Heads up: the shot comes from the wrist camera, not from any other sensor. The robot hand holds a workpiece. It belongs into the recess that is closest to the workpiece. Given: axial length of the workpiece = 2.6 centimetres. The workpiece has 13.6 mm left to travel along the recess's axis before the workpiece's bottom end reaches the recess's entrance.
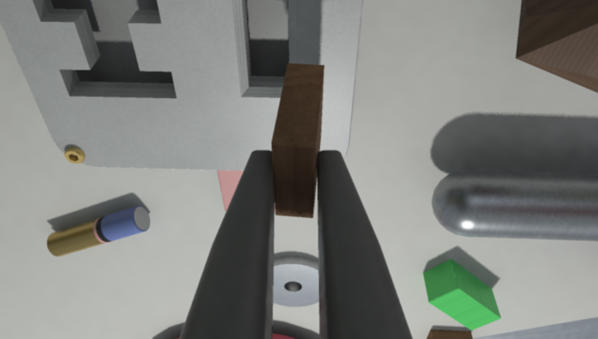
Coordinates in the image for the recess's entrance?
[266, 50]
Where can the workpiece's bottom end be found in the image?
[305, 101]
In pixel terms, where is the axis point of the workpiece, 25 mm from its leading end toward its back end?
[294, 180]
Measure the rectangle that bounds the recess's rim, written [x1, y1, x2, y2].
[240, 3, 289, 91]
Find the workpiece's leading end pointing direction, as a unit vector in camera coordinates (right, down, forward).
[0.10, -0.71, 0.69]
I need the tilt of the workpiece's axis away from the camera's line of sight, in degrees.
38°
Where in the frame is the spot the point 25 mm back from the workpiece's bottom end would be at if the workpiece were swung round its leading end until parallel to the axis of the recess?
[302, 174]
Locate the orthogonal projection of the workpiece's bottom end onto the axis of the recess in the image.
[261, 79]
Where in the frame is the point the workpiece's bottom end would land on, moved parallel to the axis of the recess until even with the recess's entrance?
[306, 71]
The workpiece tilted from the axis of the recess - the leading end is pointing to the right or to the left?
Right
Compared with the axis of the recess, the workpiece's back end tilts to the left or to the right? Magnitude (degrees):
Left, 3°
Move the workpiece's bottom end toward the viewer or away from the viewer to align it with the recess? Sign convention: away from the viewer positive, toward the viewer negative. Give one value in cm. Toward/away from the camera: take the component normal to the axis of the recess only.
-0.4
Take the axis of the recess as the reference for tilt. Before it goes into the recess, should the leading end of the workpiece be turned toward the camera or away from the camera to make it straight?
away
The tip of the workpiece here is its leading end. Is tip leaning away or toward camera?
toward
